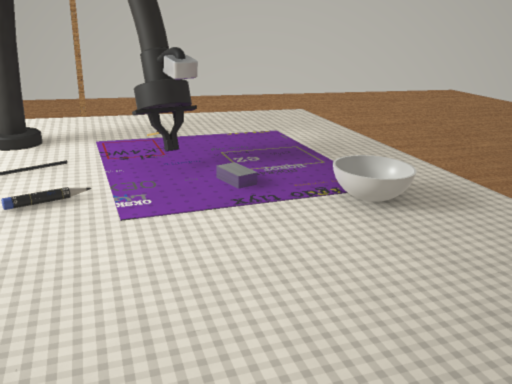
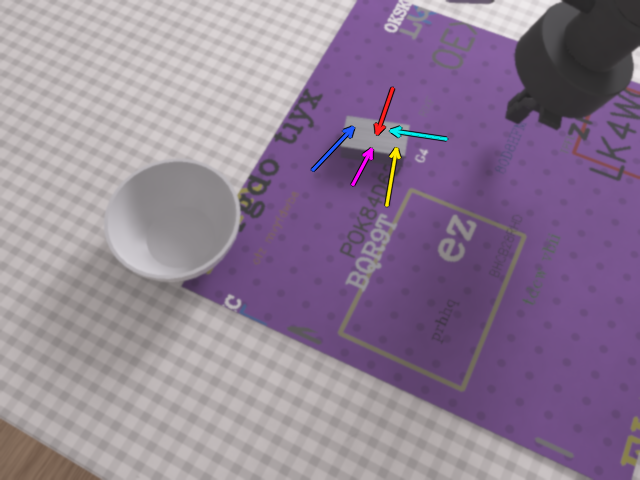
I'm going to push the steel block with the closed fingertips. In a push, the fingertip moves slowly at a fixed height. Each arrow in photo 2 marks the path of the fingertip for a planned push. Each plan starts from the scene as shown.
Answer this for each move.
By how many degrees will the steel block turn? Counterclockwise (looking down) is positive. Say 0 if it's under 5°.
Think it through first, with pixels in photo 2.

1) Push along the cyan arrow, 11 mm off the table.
Center of mass: [374, 141]
Path: [446, 138] to [391, 130]
Looking along the push, its line passes 13 mm right of the center of mass.
Pushing on the right turns it counterclockwise.
Answer: 8

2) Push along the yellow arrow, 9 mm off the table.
Center of mass: [374, 141]
Path: [386, 205] to [396, 149]
Looking along the push, its line passes 20 mm right of the center of mass.
Pushing on the right turns it counterclockwise.
Answer: 31
